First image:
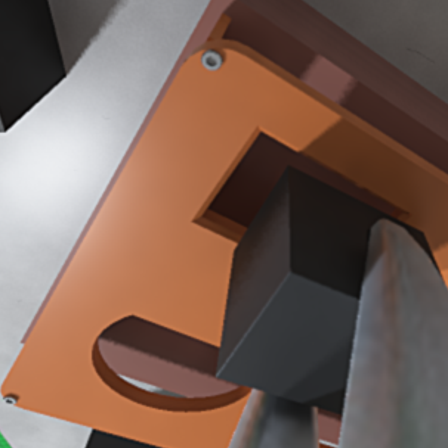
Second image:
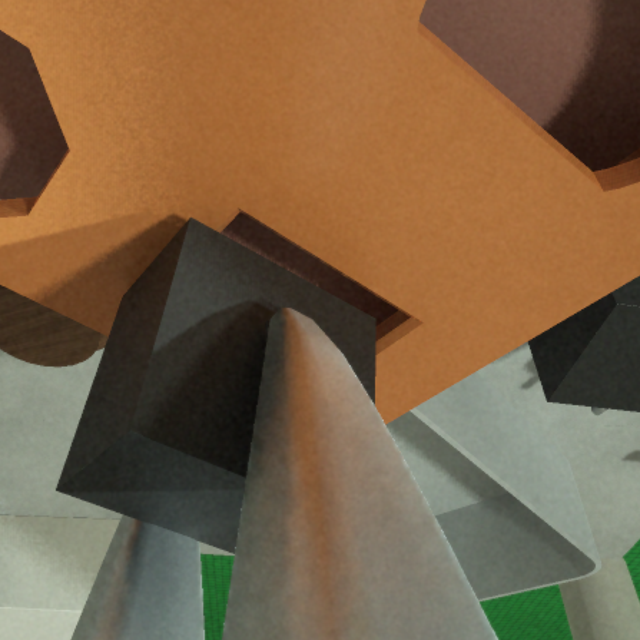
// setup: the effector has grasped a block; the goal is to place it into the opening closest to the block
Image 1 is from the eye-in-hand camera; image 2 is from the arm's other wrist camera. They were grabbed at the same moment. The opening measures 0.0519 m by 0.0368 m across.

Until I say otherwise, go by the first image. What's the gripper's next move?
Tilt the block's back end 3.7° left and 5.1° farther from the camera, pivoting on its leading end. Twist it 2.8° clockwise, as seen from its back end. Move the block 9 mm left and 6 mm closer to the camera. Then push it straight in.

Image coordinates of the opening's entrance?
[303, 218]

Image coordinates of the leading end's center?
[330, 240]

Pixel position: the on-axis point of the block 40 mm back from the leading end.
[343, 334]

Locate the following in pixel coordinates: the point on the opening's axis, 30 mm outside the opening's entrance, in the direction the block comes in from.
[299, 288]

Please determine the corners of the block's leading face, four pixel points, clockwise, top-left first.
[288, 164], [423, 231], [365, 303], [233, 250]

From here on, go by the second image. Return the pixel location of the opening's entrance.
[281, 315]

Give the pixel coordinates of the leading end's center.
[246, 307]

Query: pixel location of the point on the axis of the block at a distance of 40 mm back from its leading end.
[218, 467]

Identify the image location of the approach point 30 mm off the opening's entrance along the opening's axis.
[277, 419]

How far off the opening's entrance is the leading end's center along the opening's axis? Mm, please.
4 mm

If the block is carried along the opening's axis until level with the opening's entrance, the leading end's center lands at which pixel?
[247, 295]

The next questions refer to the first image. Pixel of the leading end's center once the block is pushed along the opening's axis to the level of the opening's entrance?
[330, 233]
